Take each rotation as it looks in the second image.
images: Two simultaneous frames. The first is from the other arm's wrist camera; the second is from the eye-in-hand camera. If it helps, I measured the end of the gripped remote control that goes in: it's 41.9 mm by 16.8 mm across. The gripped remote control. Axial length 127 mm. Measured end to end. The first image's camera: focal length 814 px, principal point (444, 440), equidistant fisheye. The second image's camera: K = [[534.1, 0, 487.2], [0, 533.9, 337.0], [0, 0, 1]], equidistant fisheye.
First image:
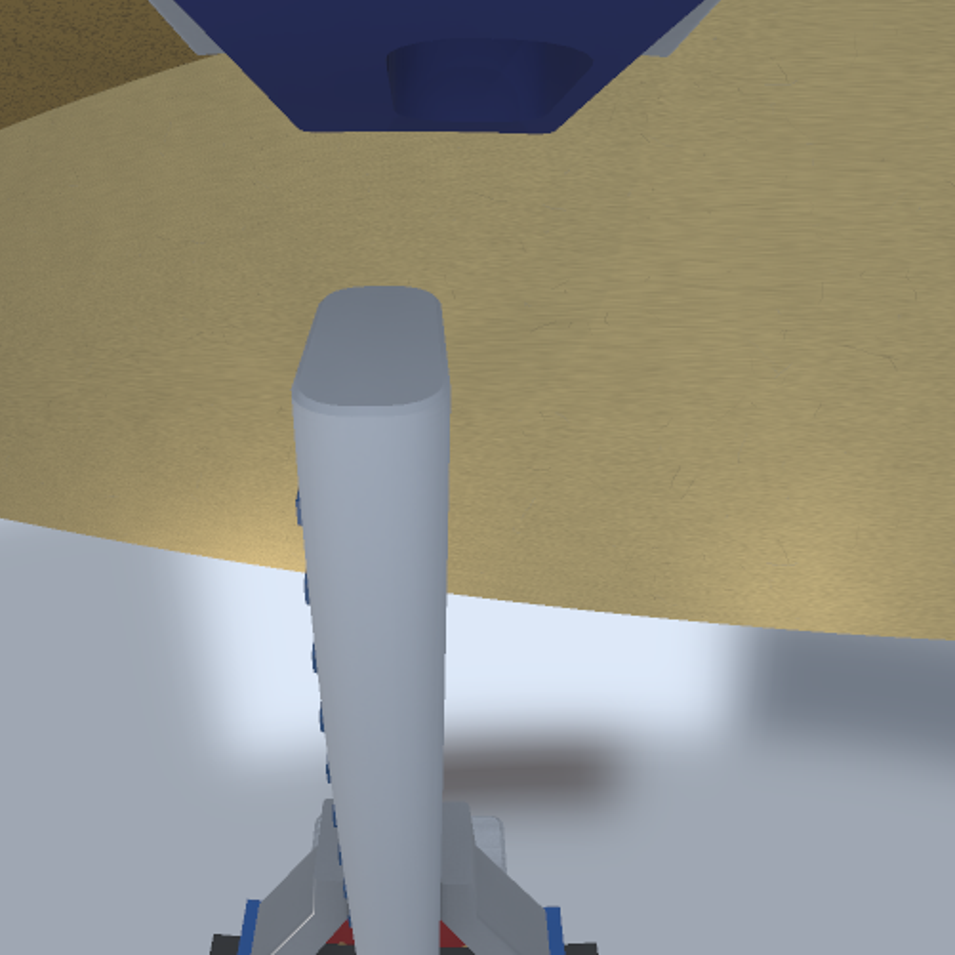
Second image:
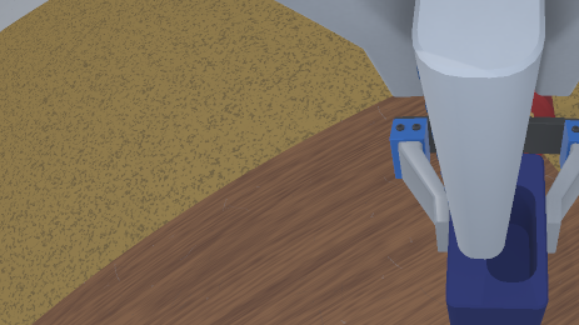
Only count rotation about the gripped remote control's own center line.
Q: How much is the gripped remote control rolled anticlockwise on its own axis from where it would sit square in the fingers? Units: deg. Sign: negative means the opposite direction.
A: -2
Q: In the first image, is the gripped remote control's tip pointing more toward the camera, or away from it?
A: Toward
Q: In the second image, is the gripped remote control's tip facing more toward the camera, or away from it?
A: Away
